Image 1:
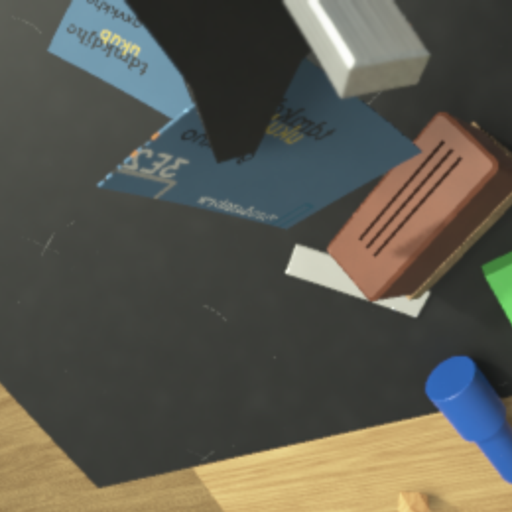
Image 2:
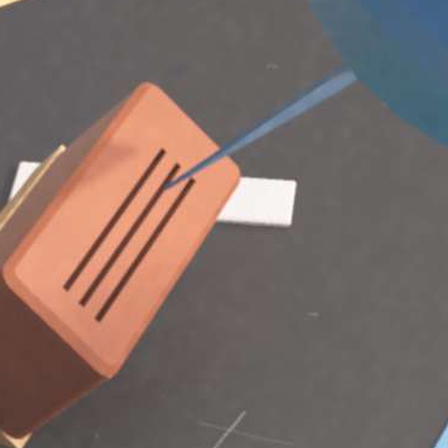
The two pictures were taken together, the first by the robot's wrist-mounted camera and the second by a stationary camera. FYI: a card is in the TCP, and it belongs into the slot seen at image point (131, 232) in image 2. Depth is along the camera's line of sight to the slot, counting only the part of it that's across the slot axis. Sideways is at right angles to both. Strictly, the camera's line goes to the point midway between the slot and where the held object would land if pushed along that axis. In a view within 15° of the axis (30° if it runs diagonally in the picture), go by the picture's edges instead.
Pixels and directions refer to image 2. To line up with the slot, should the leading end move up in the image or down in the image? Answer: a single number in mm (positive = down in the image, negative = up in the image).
-0.1
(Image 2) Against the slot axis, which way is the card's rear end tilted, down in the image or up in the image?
down
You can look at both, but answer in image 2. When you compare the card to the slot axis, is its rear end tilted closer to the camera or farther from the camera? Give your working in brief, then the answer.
Leading end at [254, 137]
30 mm back along its center line: [341, 78]
If it were straight, that would be at [353, 60]
The difference has a component of 17.3 px closer to the camera
At about 3.01 px/mm, that's 17.3 / 3.01 = 5.7 mm
Its rear end leans asin(5.7 / 30) = 11° that way, so its leading end points farther from the camera
So: closer
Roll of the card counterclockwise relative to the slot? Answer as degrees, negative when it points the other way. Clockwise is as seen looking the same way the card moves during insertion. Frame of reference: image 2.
-17
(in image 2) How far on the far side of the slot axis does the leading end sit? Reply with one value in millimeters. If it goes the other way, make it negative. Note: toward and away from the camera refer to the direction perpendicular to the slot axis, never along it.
-1.7
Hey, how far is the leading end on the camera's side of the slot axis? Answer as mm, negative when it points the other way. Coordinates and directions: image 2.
1.7
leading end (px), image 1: [351, 190]
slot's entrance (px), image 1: [408, 200]
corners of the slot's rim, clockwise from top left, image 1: [449, 149], [452, 152], [369, 248], [366, 245]
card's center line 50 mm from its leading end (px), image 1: [270, 153]
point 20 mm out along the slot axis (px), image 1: [383, 197]
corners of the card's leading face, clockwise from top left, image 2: [168, 184], [334, 88], [336, 92], [170, 188]
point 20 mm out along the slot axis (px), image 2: [188, 188]
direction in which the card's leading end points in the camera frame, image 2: [-0.48, 0.29, 0.83]
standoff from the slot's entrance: 43.5 mm
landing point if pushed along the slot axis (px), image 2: [128, 235]
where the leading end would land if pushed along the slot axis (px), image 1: [411, 197]
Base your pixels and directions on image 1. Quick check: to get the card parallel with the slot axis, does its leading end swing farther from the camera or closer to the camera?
closer
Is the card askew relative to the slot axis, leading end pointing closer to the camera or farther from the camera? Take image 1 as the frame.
farther
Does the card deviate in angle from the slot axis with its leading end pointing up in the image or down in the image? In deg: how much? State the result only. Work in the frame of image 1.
down, 9 degrees
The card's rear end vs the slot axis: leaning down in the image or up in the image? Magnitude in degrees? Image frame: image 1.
up, 9 degrees
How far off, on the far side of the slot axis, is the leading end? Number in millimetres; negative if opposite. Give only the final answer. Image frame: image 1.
-1.2
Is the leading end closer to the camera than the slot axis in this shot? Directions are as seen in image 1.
yes
